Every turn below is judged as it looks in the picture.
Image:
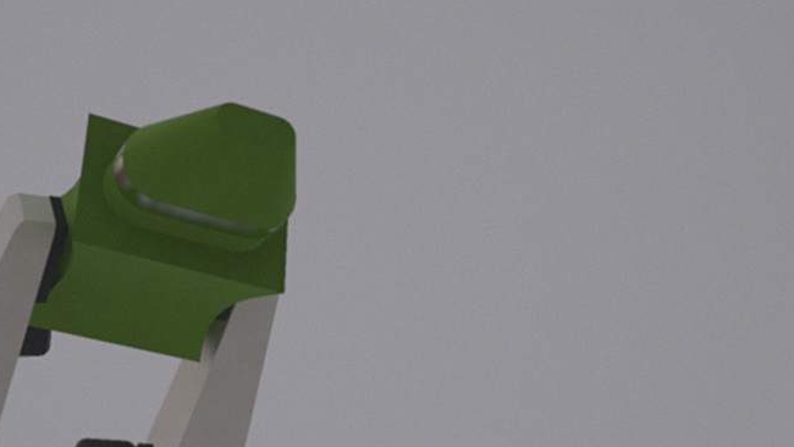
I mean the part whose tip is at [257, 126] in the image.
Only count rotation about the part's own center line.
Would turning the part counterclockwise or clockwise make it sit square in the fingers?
counterclockwise
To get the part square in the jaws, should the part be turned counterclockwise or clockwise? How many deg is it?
7.7 degrees counterclockwise
